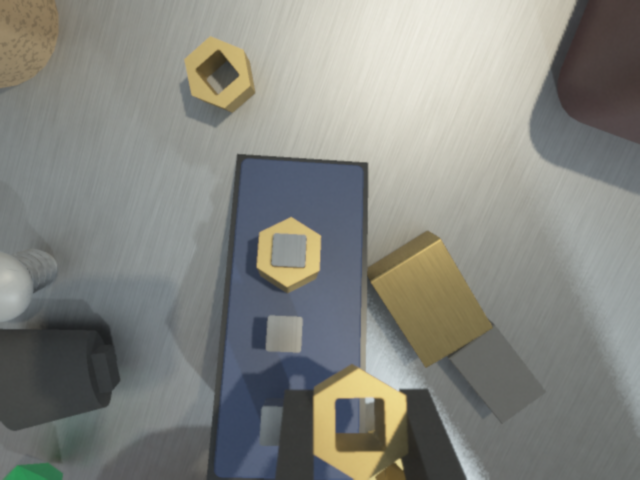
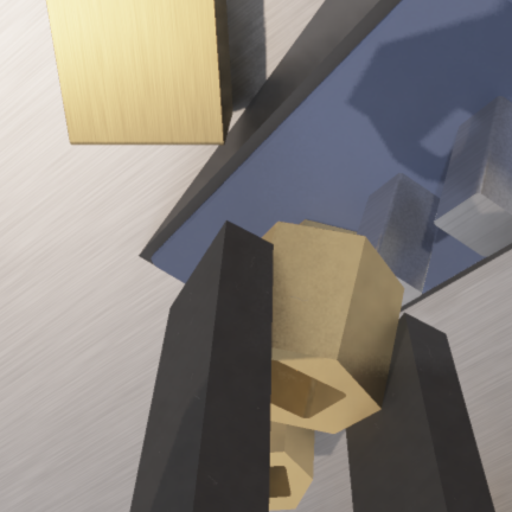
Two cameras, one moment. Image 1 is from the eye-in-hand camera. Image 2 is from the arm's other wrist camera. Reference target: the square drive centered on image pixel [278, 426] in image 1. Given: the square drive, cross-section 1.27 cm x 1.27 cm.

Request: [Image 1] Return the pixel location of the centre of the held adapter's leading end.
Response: x=352, y=410

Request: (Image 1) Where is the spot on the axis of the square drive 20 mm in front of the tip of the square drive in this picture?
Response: x=277, y=438

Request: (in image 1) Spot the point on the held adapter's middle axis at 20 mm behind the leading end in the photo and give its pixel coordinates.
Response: x=359, y=422

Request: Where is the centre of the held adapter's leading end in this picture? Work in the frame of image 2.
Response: x=321, y=271

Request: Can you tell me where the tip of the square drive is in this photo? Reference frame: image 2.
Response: x=482, y=226

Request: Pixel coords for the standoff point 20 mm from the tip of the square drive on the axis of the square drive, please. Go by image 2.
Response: x=462, y=317

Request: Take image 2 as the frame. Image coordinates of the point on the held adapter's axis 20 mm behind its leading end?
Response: x=293, y=377

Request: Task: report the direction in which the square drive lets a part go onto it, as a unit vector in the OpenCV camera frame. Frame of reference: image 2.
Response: [0.29, -0.76, 0.58]

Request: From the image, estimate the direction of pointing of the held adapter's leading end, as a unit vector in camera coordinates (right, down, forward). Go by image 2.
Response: [0.23, -0.78, 0.58]

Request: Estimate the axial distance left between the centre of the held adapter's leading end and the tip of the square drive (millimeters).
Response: 20.6 mm

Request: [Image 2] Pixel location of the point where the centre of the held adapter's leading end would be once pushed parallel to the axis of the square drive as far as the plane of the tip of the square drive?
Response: x=352, y=181

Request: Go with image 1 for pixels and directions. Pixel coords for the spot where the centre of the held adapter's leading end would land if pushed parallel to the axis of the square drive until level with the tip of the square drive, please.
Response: x=344, y=401

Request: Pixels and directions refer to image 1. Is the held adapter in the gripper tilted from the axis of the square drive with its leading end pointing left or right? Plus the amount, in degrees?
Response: Right, 3°

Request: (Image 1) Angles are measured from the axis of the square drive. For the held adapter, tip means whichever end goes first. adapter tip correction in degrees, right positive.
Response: -3

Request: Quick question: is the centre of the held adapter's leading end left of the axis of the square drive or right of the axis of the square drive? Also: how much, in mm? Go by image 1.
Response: Right, 23.0 mm

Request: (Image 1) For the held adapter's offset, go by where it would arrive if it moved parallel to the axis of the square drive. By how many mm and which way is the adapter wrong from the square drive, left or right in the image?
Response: 23.0 mm right

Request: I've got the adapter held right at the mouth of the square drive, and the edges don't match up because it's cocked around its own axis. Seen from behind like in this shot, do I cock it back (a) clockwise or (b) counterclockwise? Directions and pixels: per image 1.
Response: a

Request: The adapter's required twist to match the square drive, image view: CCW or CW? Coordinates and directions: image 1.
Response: CW

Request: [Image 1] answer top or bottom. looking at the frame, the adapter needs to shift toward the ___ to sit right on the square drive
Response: bottom

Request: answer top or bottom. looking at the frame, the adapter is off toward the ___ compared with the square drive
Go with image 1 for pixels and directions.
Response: top

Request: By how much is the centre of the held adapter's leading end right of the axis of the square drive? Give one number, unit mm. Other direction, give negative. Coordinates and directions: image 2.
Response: -24.1

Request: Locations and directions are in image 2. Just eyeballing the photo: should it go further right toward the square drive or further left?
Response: It should go further right.
